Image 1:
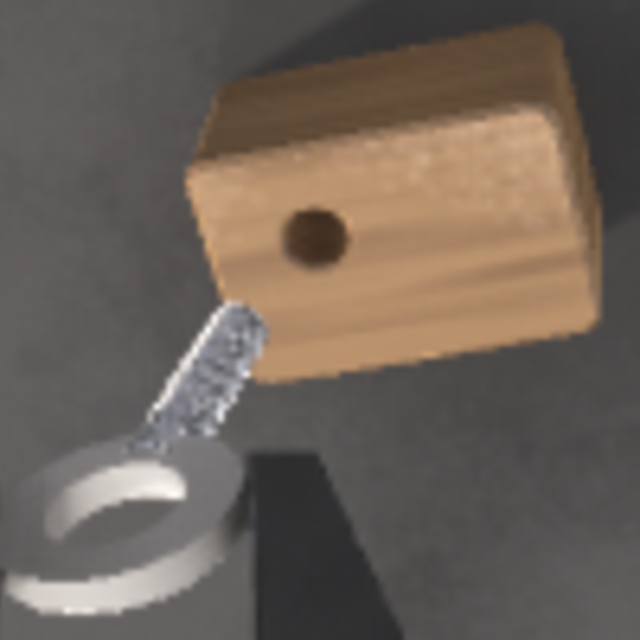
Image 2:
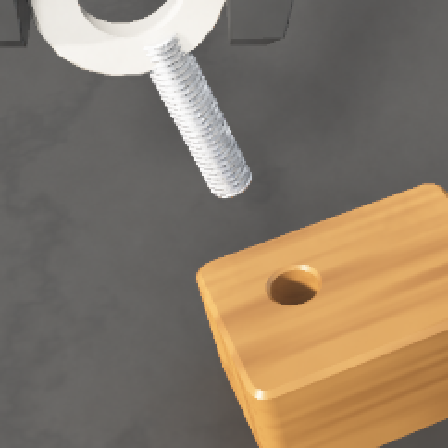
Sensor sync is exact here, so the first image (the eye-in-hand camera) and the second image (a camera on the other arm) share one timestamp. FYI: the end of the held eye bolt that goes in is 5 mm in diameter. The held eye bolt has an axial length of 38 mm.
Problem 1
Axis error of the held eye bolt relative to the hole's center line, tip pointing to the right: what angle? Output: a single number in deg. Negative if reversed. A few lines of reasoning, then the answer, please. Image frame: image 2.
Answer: Tip at [231, 182]
20 mm back along its center line: [161, 44]
If it were straight, that would be at [194, 35]
The difference has a component of 34.9 px to the left
At about 10.03 px/mm, that's 34.9 / 10.03 = 3.5 mm
Its rear end leans asin(3.5 / 20) = 10° that way, so its tip points to the right
Final answer: +10
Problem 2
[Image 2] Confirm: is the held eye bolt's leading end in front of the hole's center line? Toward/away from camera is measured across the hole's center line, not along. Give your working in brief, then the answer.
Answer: Image 2: tip at [231, 182], hole at [293, 284]
Image 1: tip at [241, 327], hole at [316, 240]
Let g be the gap along the axis, d the offset away from image 2's camera, and s the offset to the right in image 2
s ≈ -4.3 mm
In image 2 it looks 12.7 mm out along the axis: 0.7 g + 0.72 d + 0.01 s = 12.7
In image 1 it looks 8.6 mm out along the axis: 0.51 g - 0.83 d - 0.23 s = 8.6
Solving: g = 16.9 mm, d = 1.2 mm
Final answer: no
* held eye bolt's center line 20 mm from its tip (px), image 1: [157, 461]
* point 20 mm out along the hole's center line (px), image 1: [288, 359]
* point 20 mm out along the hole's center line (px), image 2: [266, 161]
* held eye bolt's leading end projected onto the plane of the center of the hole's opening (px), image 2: [257, 285]
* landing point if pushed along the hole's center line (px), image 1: [268, 228]
